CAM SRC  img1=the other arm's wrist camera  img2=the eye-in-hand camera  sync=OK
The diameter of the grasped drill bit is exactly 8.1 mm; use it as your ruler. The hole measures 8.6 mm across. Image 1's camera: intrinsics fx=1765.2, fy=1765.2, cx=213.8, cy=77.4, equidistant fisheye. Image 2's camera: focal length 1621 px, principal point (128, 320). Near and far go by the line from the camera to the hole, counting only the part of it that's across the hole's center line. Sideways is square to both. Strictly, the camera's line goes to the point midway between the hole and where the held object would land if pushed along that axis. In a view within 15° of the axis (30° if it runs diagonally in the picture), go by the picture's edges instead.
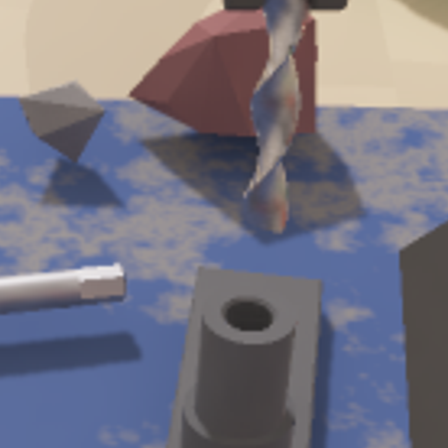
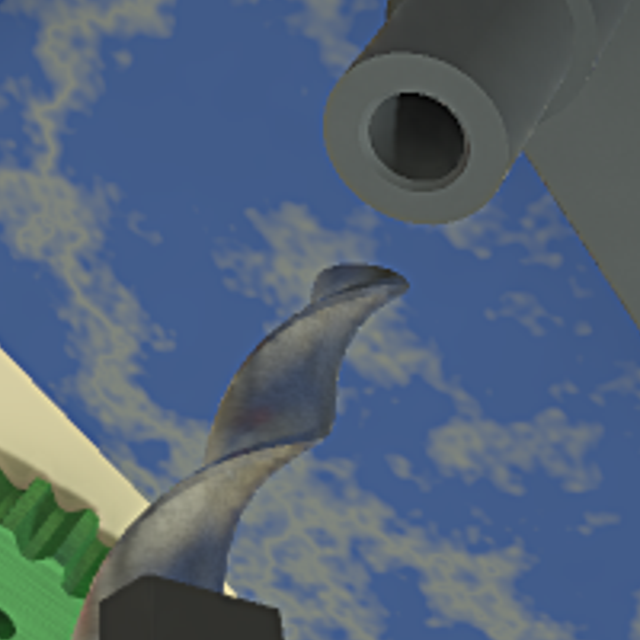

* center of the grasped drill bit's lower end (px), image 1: (263, 222)
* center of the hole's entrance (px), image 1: (249, 313)
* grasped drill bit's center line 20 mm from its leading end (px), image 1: (273, 123)
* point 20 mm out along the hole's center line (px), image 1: (259, 220)
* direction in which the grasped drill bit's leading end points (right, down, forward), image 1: [-0.07, 0.86, 0.51]
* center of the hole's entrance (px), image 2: (413, 141)
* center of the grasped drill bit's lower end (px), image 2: (361, 283)
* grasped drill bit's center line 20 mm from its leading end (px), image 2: (262, 433)
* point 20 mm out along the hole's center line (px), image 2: (329, 263)
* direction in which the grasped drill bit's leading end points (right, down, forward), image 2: [0.45, -0.55, 0.71]
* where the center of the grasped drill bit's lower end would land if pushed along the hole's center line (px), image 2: (430, 178)
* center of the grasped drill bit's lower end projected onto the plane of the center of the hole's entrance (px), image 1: (254, 301)
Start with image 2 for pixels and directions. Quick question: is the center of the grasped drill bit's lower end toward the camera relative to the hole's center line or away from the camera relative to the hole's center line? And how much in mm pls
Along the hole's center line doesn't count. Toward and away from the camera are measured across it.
2.2 mm away
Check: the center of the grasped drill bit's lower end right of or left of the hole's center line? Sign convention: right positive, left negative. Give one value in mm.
3.0
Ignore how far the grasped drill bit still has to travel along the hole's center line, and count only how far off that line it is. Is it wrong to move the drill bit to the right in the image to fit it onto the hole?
Yes
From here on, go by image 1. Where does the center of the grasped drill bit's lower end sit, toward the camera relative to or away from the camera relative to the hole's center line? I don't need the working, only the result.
away
